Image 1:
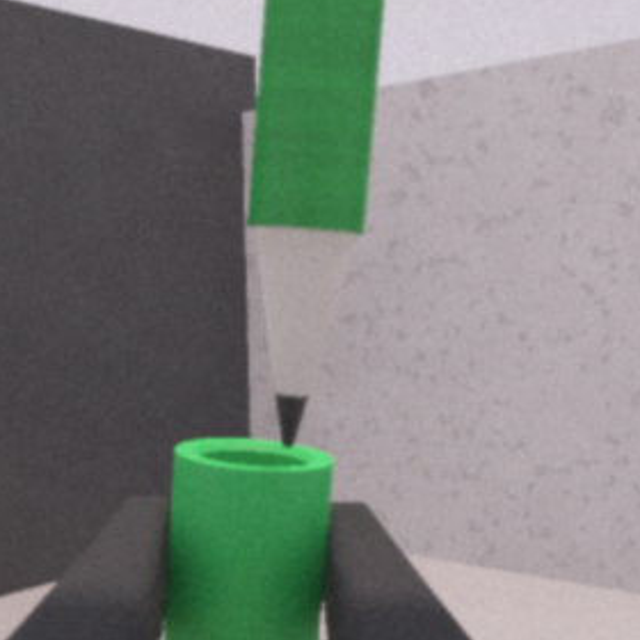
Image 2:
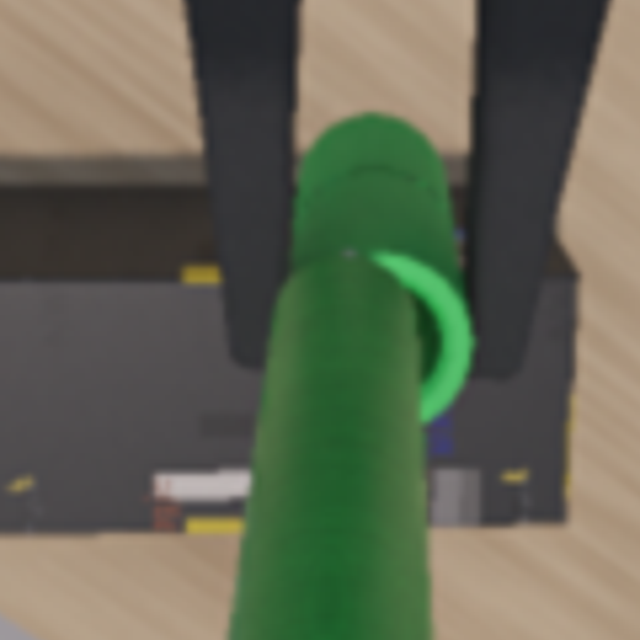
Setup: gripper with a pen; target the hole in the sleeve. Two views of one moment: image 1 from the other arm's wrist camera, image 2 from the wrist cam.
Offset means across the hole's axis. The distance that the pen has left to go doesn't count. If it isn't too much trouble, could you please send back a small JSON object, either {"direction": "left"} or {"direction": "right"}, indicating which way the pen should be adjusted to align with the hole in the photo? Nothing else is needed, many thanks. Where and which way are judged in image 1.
{"direction": "left"}
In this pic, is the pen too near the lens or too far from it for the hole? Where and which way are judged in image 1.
Too near
